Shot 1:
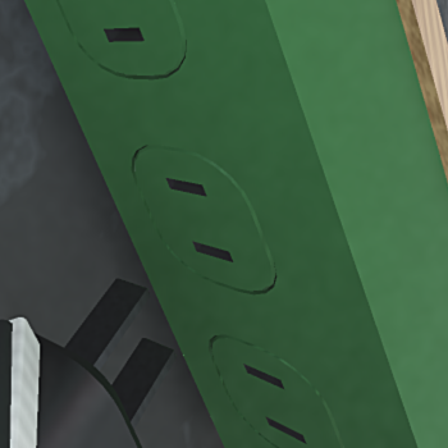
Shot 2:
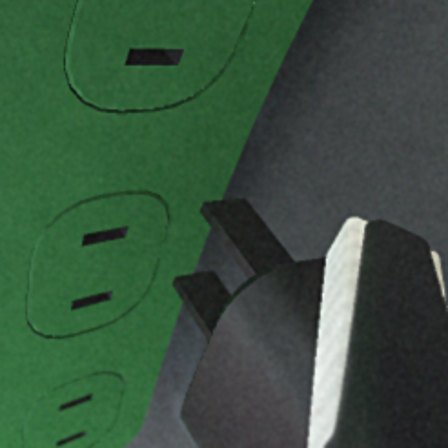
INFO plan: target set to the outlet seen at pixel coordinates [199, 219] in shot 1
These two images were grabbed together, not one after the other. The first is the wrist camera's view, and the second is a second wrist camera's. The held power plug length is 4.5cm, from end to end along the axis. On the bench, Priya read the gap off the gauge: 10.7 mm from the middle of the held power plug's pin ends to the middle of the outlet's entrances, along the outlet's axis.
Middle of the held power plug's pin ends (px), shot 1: (147, 315)
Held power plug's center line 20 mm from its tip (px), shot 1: (71, 429)
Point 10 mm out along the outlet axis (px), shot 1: (165, 266)
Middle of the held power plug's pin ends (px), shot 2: (205, 240)
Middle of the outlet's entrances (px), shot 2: (98, 269)
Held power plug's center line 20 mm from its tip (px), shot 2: (286, 355)
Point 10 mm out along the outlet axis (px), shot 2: (127, 317)
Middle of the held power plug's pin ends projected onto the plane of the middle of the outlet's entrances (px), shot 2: (168, 192)
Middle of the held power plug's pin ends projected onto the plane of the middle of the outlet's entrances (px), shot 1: (181, 267)

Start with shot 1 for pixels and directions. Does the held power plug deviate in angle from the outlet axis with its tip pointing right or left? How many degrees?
Left, 1°

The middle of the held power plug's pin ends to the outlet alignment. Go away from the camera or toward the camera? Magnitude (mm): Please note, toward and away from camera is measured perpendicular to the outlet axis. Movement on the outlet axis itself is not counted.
Toward, 15.0 mm

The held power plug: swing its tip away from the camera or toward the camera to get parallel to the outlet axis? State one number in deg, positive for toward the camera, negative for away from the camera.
2

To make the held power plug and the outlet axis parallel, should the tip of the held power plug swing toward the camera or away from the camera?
Toward

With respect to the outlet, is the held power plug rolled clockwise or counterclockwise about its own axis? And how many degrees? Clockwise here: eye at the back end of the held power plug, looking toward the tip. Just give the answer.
Clockwise, 1°

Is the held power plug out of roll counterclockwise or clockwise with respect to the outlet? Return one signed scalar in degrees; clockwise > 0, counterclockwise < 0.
1
